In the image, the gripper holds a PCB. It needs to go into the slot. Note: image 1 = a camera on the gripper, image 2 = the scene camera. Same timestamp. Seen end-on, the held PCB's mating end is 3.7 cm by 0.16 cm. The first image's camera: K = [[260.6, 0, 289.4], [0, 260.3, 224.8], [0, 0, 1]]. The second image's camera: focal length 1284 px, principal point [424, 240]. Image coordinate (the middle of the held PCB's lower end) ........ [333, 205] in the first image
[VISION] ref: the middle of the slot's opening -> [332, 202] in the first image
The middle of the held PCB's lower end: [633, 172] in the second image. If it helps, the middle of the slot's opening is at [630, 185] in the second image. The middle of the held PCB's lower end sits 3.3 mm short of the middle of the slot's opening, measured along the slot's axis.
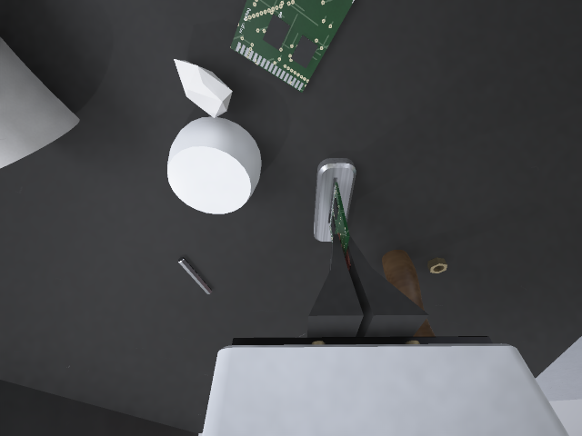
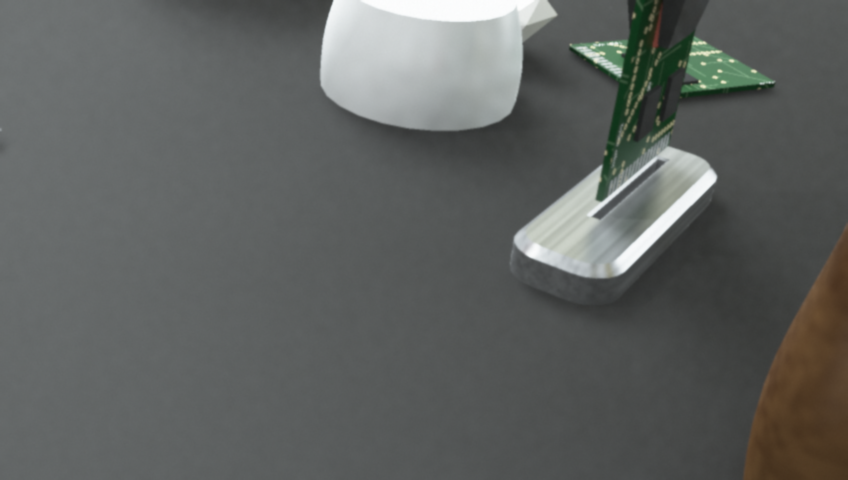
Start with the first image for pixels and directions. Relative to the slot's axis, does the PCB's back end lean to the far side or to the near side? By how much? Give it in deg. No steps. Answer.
0.0°

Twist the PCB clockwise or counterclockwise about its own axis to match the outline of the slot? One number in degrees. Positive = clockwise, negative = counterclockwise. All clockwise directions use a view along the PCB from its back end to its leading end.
0.0
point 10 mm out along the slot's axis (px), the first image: [334, 212]
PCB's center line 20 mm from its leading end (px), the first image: [337, 228]
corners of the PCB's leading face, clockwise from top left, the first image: [334, 181], [337, 181], [331, 226], [329, 226]
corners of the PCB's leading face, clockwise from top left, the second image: [595, 200], [661, 144], [668, 146], [602, 203]
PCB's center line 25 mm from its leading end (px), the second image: [658, 60]
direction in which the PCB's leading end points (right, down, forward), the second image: [-0.12, 0.87, 0.48]
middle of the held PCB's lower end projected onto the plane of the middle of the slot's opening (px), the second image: [630, 185]
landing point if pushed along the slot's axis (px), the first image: [332, 202]

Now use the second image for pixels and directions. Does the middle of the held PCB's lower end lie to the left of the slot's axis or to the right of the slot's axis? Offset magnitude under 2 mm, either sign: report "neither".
neither
